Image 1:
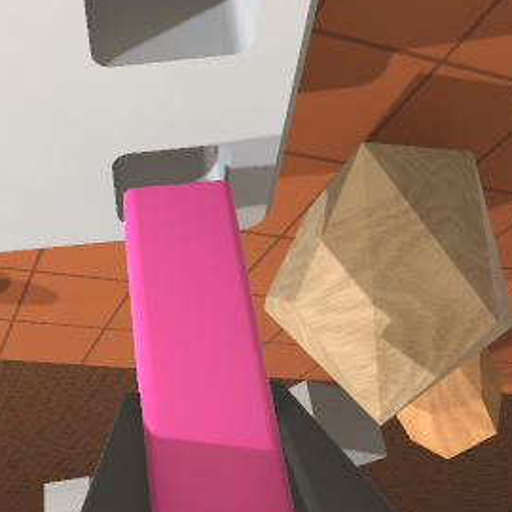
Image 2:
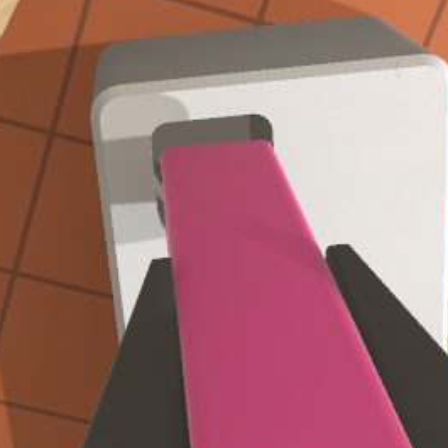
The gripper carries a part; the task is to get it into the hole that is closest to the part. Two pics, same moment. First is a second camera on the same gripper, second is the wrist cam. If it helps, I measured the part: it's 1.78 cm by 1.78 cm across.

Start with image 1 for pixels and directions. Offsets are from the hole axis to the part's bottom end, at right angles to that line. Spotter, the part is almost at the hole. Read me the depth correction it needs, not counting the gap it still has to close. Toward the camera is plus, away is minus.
-0.6 mm
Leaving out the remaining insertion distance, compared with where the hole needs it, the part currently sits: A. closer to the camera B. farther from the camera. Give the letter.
A
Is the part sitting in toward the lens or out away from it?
in
